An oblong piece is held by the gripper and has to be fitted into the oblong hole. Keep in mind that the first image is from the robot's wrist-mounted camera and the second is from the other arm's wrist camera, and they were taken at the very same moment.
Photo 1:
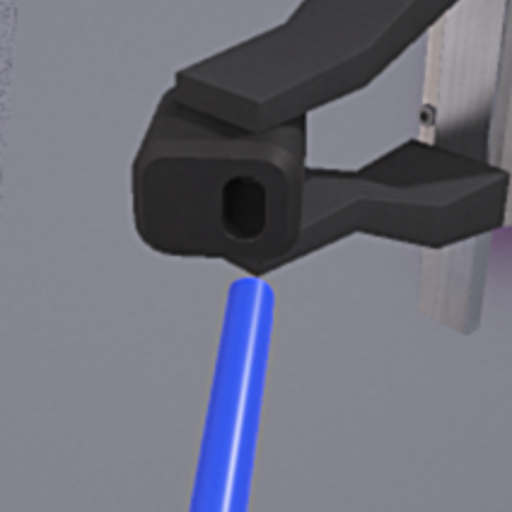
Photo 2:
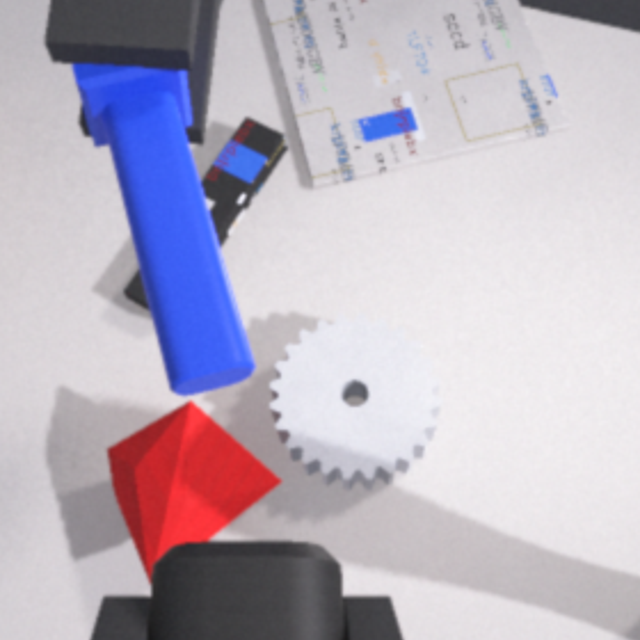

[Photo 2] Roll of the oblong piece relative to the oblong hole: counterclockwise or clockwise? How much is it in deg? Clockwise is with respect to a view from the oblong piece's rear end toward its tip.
1° clockwise
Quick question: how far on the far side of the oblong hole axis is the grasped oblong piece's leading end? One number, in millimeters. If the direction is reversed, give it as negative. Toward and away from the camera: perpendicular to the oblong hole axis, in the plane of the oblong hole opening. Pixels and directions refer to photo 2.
-2.7
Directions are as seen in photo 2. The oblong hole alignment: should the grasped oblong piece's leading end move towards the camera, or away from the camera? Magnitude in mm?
2.7 mm away
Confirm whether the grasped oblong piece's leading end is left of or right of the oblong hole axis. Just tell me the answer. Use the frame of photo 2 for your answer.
left
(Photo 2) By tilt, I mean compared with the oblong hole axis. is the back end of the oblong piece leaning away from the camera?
yes
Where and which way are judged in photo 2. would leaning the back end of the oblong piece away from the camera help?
no
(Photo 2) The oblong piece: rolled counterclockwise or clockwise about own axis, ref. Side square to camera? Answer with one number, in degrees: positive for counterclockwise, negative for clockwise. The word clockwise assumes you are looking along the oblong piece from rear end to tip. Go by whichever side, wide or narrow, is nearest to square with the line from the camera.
2
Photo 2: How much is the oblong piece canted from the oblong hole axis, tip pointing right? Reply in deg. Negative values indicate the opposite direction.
15
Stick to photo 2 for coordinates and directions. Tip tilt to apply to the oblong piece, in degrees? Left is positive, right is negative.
+15°
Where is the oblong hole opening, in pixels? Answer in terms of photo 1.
[243, 209]
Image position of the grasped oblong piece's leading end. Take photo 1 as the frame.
[251, 301]
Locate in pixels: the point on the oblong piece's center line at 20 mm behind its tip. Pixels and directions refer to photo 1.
[231, 426]
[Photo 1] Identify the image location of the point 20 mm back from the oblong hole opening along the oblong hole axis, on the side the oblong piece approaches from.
[230, 281]
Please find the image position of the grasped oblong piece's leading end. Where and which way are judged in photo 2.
[213, 381]
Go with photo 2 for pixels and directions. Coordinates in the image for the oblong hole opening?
[246, 551]
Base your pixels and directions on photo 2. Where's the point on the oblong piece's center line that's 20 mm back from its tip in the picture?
[174, 239]
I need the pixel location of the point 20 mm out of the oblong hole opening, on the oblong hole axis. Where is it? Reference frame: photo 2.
[246, 380]
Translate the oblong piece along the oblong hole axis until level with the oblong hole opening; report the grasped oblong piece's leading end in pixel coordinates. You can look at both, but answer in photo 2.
[211, 547]
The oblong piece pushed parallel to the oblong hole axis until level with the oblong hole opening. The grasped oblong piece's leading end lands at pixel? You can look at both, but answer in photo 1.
[261, 231]
